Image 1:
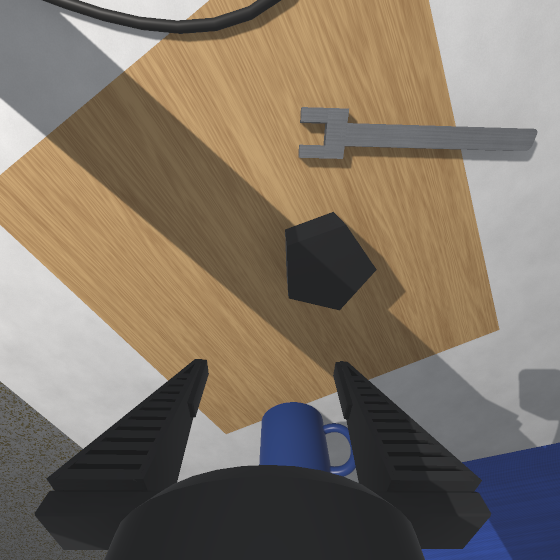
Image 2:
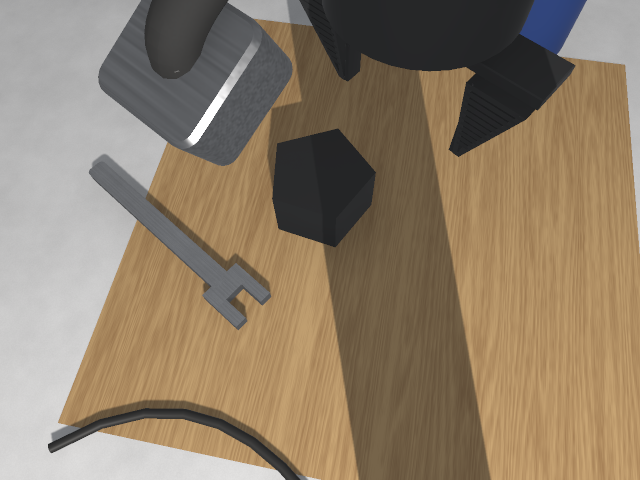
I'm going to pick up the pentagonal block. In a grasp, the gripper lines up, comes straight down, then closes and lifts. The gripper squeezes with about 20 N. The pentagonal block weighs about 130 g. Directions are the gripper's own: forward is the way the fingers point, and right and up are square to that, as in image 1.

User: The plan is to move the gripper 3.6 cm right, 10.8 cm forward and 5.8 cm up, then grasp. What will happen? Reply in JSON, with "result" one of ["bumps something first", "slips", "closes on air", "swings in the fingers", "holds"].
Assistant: {"result": "slips"}
